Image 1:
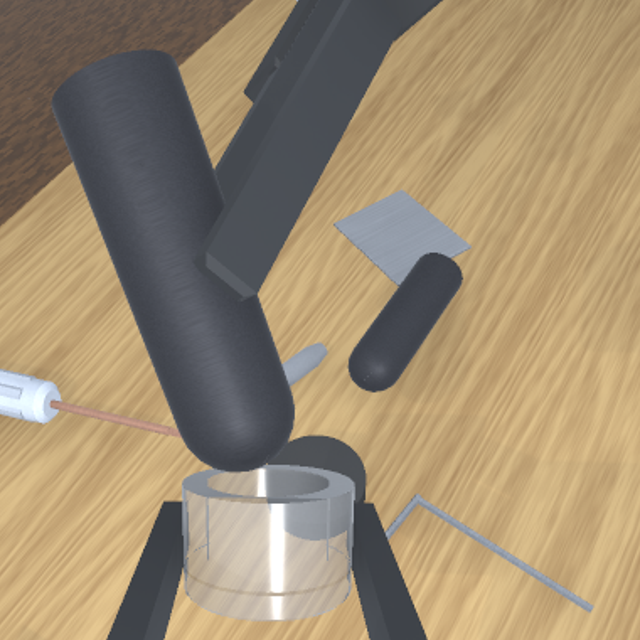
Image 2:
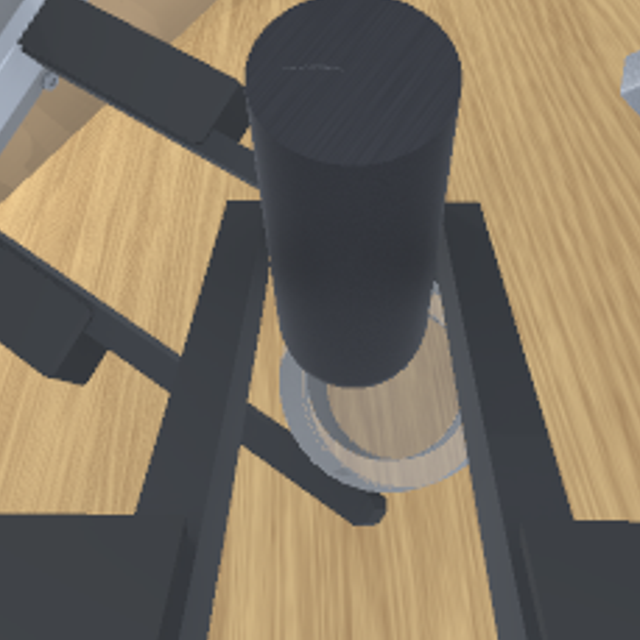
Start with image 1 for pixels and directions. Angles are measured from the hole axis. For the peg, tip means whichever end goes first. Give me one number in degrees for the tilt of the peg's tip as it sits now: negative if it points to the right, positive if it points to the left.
-20°
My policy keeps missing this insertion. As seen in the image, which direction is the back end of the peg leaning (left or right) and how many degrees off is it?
Left, 20 degrees
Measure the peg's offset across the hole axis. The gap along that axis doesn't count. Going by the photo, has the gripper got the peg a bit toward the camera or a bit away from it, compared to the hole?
A bit toward the camera, 7.0 mm.
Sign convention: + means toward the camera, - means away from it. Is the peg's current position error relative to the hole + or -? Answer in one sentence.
The error is +.
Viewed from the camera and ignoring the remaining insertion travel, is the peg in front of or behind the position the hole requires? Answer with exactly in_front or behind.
in_front
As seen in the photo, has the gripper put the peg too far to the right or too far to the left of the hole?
It has put it too far to the left.
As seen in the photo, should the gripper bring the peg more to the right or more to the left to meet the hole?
It should bring it more to the right.
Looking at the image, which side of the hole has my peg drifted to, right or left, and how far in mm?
Left, 2.6 mm
